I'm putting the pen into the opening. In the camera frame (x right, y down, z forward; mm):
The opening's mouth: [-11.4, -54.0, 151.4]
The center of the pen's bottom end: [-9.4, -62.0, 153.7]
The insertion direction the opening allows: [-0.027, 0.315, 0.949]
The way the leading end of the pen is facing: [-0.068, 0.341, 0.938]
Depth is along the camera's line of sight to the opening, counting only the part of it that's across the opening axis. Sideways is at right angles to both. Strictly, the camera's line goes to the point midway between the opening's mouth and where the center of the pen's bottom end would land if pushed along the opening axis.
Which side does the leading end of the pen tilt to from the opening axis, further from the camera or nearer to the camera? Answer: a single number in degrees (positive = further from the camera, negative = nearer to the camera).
-1

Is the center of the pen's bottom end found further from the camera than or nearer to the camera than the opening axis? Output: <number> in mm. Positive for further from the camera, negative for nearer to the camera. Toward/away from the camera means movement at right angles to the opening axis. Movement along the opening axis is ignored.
8

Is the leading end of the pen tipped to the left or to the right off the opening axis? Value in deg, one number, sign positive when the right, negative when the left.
-2

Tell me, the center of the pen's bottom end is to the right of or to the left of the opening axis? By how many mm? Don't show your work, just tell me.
Right, 3 mm
